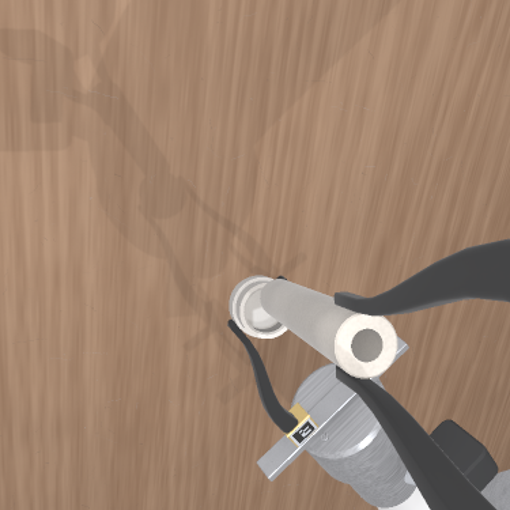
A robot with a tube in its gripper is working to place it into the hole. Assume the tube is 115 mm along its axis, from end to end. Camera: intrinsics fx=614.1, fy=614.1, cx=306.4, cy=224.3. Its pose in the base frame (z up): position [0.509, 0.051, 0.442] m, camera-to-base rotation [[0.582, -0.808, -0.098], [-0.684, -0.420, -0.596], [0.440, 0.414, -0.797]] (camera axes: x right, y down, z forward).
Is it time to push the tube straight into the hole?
No. Tilt the tube's tail end 2° right, pivoting on its tip. Shift the tube 2 mm left and 7 mm toward the bottom of the picture. Then push it straight in.

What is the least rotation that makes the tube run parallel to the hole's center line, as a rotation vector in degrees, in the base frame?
[2, 0, -1]

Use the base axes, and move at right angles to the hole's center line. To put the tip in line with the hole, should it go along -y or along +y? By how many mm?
-y, 2 mm

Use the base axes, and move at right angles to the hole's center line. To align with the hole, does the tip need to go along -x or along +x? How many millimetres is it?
-x, 7 mm

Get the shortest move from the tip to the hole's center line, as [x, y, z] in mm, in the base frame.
[-6.8, -1.6, 2.7]

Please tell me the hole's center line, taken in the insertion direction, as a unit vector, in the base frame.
[-0.25, -0.40, -0.88]

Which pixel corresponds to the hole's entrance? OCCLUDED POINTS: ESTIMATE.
(267, 310)

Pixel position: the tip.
(278, 297)

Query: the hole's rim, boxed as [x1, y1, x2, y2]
[245, 288, 289, 332]

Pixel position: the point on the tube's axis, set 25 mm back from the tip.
(290, 304)

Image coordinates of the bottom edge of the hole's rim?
(267, 332)

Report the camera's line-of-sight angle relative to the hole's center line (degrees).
14°

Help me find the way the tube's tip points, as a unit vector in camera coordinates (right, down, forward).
[-0.23, 0.02, 0.97]

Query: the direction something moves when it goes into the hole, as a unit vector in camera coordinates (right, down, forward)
[-0.26, 0.01, 0.97]

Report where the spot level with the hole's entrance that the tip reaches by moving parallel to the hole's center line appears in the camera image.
(271, 294)

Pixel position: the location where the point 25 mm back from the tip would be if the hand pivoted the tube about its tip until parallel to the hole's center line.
(293, 304)
